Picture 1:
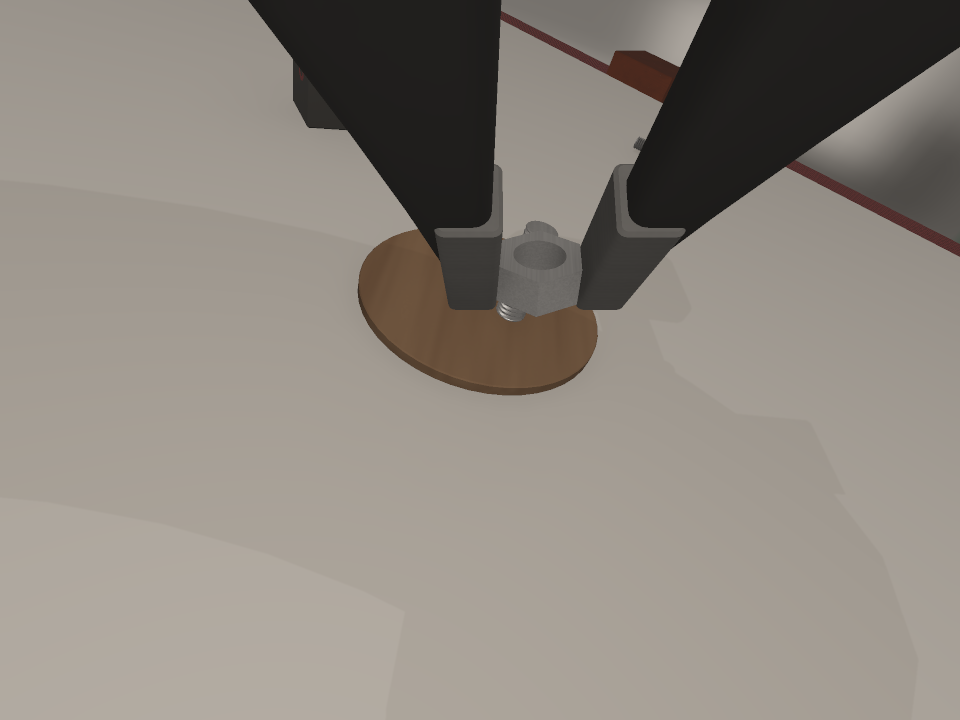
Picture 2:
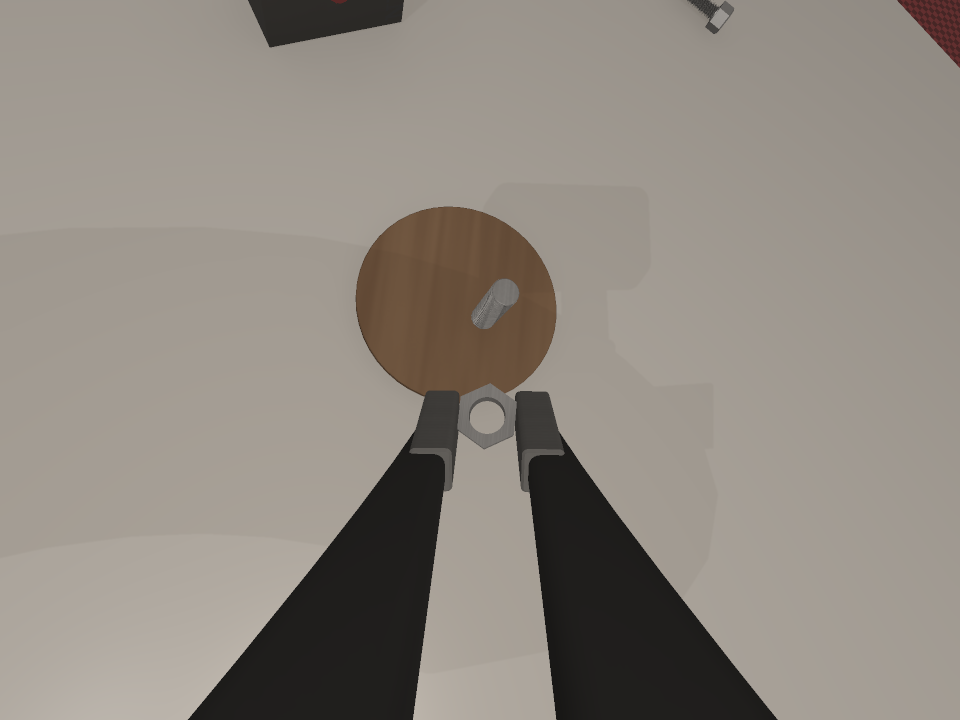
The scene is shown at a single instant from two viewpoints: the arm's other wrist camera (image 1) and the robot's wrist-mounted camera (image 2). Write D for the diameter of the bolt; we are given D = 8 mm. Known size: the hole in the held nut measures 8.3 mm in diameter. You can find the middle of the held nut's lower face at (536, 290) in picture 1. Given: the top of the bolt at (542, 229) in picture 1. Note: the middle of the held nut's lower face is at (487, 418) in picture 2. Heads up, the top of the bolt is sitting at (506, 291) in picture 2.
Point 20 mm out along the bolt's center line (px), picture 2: (531, 263)
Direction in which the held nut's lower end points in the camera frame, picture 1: [0.00, 0.71, 0.70]
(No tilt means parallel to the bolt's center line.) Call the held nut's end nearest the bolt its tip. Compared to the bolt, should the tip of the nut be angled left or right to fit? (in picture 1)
Left.
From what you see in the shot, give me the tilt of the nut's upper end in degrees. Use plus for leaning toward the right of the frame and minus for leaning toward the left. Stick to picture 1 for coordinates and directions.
-14.2°
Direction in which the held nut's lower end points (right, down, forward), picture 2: [0.01, 0.21, 0.98]
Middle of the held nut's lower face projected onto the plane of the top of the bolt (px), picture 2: (479, 421)
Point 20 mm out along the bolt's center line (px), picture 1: (576, 143)
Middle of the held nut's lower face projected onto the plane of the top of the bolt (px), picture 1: (522, 323)
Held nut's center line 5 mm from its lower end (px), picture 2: (487, 416)
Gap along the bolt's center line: 8 mm
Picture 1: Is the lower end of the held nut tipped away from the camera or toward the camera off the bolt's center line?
Away
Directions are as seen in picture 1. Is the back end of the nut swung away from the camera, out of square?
No
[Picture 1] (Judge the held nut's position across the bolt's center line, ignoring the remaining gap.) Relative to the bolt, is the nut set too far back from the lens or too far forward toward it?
Too far forward toward the lens, 36 mm.
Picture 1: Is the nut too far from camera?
No
